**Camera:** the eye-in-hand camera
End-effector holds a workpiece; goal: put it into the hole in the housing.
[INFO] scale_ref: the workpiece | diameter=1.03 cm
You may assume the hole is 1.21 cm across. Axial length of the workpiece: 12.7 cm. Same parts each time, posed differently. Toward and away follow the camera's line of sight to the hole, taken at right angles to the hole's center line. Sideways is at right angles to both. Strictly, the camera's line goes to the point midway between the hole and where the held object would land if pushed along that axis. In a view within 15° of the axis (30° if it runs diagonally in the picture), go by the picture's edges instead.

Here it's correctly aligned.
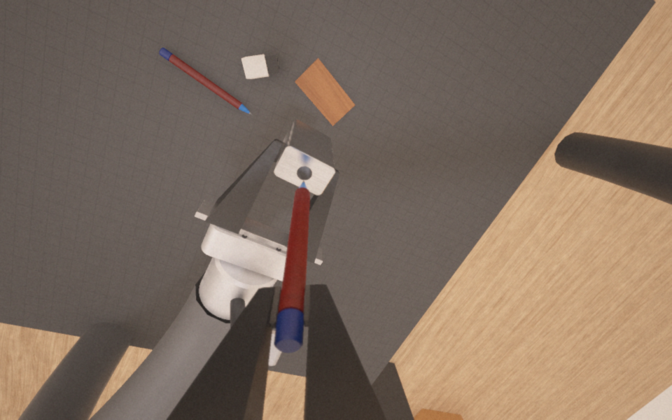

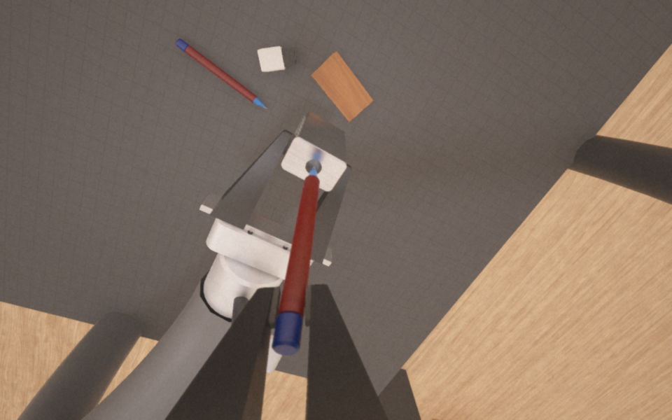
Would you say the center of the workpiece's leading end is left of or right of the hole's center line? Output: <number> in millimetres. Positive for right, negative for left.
0.5
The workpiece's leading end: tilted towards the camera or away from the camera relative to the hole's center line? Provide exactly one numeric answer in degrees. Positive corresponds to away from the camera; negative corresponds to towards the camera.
-7
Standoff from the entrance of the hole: 2.4 mm

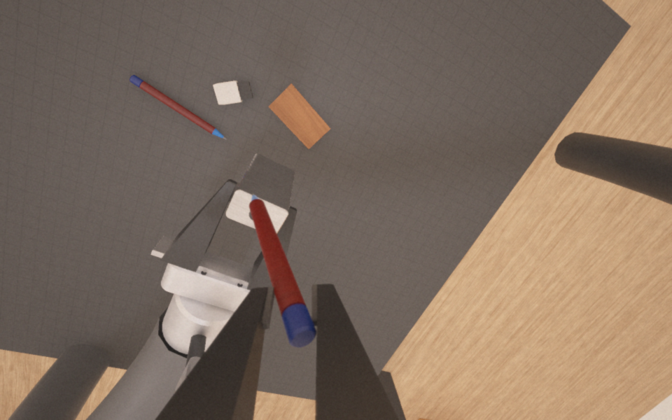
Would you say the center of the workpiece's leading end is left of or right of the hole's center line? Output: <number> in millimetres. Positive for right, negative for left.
-7.8
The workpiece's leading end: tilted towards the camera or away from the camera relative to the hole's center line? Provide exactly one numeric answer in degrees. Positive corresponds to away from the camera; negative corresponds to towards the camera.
11
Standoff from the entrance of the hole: 1.1 mm

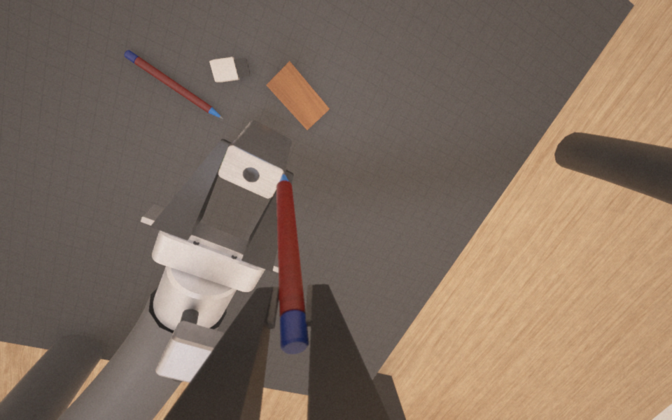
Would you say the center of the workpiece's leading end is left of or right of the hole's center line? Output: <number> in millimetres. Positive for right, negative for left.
20.3
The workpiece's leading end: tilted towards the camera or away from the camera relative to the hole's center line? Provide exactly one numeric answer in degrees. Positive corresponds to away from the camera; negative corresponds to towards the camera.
-2
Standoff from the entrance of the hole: 3.5 mm

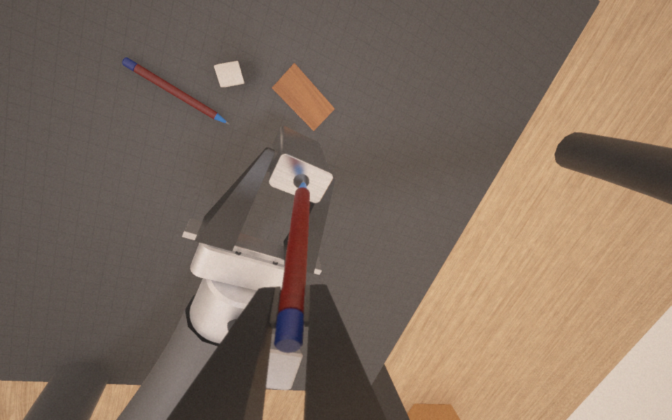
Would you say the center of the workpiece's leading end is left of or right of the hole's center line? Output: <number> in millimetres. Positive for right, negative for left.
1.7
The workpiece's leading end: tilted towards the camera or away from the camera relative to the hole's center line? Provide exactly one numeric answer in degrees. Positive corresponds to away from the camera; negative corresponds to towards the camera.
0
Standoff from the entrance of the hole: 1.4 mm
